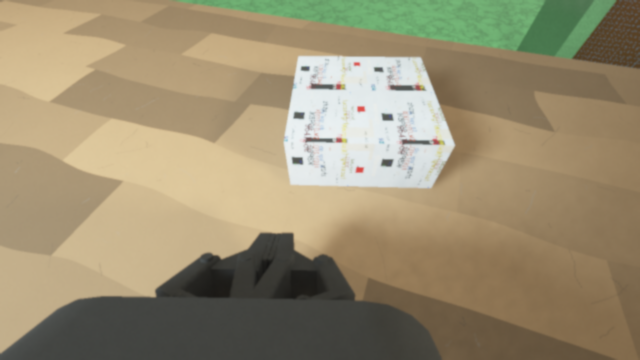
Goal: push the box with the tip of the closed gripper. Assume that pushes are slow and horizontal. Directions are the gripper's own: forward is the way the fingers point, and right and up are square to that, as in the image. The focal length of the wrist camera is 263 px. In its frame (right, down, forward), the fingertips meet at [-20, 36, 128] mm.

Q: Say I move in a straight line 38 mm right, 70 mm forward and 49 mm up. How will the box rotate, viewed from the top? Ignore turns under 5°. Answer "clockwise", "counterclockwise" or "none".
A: none

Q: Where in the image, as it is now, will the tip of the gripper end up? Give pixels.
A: [348, 133]

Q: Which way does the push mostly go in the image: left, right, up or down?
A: up

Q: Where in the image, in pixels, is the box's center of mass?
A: [359, 117]

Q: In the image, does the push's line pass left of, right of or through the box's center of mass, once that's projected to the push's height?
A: Through it

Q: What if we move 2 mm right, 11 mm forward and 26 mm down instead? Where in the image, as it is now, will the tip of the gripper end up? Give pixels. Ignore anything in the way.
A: [287, 284]

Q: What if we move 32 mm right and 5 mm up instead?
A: [343, 245]
